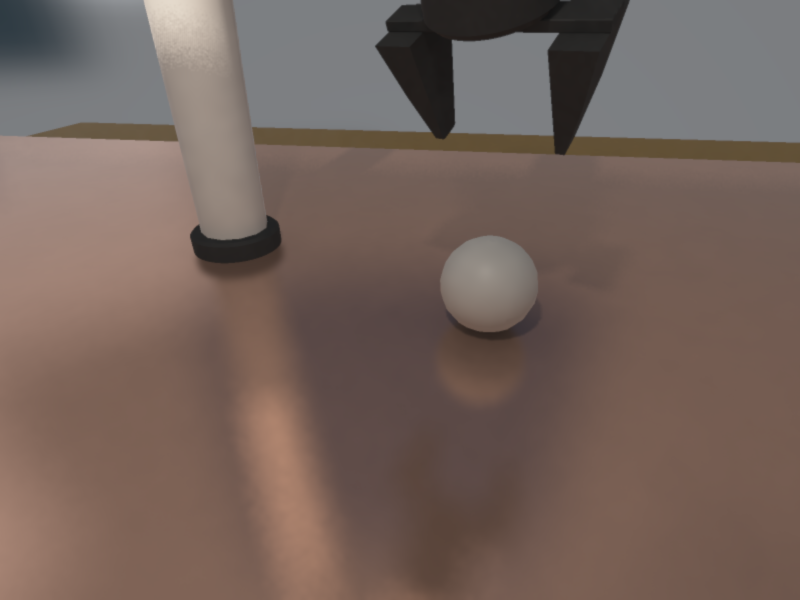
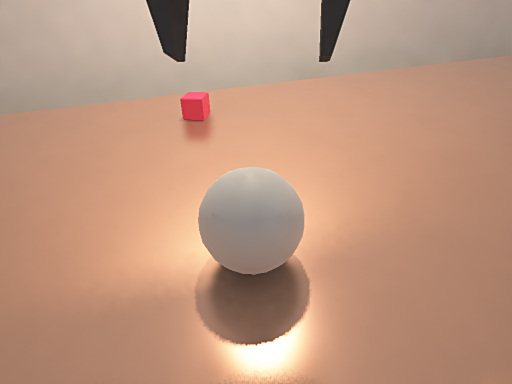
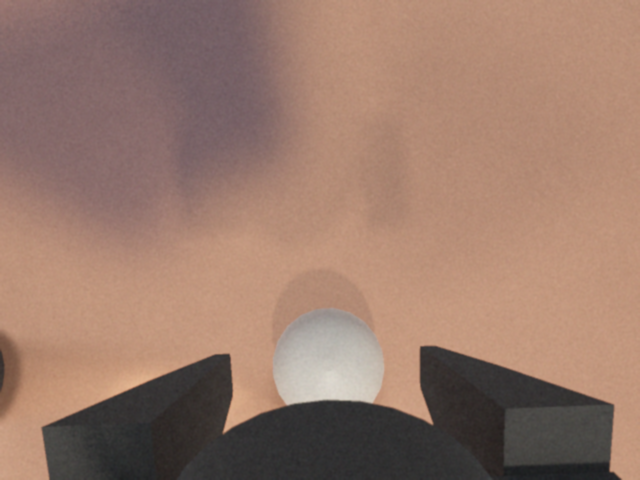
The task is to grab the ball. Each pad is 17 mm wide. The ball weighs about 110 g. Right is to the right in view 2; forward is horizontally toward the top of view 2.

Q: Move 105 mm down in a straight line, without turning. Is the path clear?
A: No
